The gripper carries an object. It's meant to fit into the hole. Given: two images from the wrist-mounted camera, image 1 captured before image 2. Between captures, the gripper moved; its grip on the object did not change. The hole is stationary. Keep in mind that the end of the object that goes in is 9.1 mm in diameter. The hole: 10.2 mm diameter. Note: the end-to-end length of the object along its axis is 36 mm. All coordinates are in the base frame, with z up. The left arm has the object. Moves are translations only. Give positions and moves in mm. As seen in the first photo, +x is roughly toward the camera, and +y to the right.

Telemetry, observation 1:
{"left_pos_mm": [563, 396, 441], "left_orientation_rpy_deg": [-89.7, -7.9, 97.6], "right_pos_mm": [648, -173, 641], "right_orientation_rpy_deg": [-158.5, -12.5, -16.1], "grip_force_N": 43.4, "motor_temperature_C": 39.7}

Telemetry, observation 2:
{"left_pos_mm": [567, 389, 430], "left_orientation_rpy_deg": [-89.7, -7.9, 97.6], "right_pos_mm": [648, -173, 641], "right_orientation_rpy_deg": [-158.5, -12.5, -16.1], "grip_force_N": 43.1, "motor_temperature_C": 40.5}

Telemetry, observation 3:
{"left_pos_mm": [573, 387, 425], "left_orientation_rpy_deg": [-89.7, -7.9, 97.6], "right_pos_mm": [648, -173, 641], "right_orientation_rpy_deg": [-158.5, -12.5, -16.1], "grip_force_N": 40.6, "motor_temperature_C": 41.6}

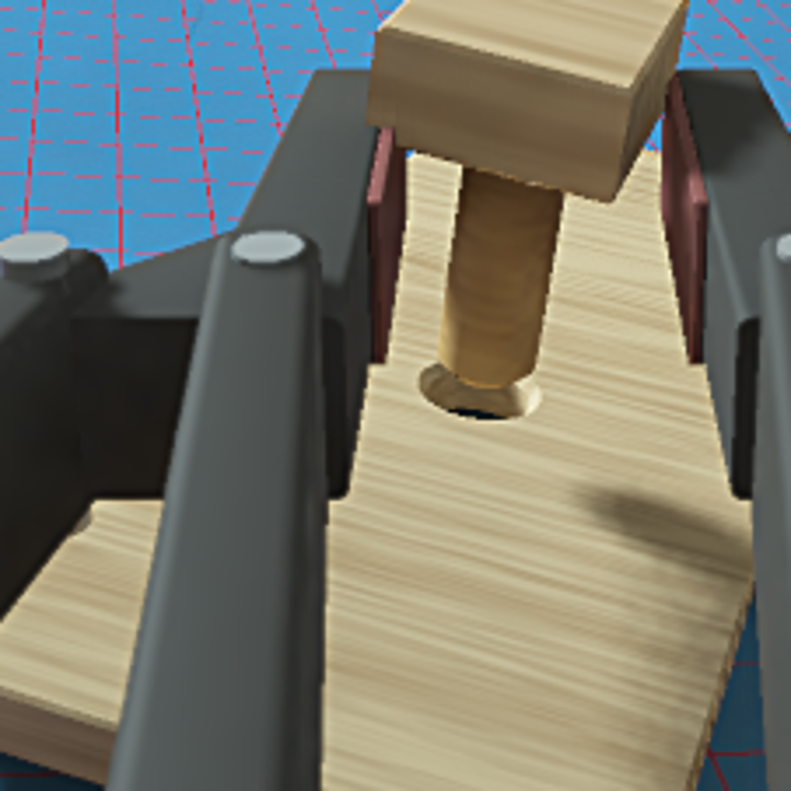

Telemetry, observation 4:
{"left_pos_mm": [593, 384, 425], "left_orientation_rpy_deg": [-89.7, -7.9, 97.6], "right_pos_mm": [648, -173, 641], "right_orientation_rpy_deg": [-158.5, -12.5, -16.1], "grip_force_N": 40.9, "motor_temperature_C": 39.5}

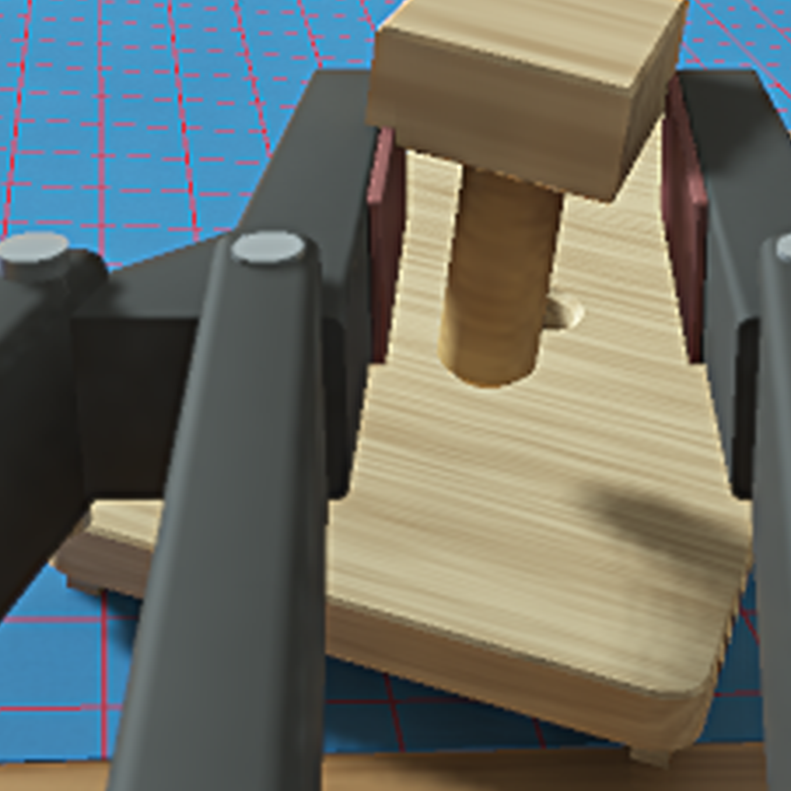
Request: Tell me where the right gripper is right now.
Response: [648, -173, 641]
